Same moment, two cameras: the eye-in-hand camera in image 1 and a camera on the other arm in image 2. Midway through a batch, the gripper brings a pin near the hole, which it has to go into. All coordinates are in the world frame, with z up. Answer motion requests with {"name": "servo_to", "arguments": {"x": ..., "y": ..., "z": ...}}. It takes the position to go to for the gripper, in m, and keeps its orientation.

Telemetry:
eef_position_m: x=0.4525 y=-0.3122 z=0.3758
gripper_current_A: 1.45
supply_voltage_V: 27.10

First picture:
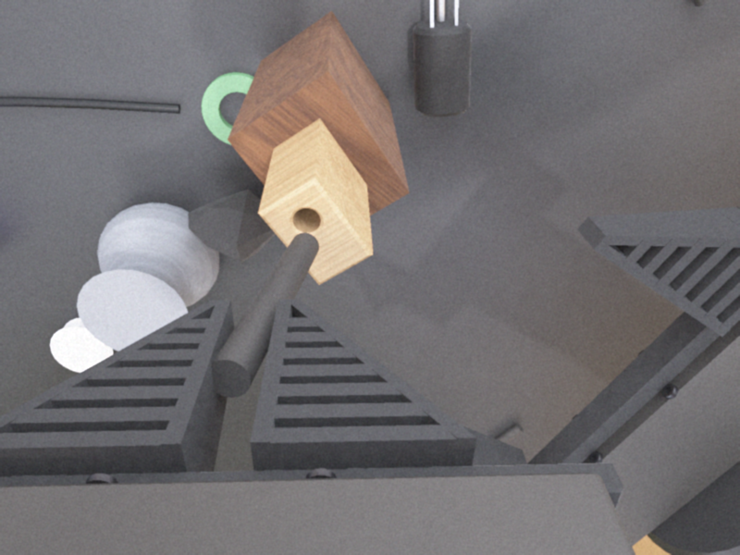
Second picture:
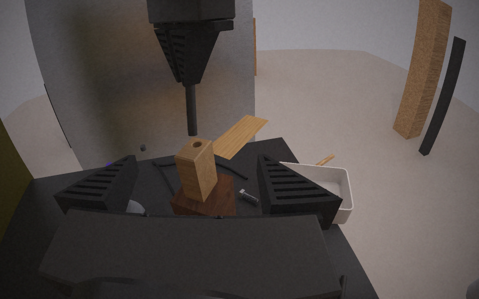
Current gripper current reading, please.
1.45 A
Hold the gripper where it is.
{"name": "servo_to", "arguments": {"x": 0.4525, "y": -0.3122, "z": 0.3758}}
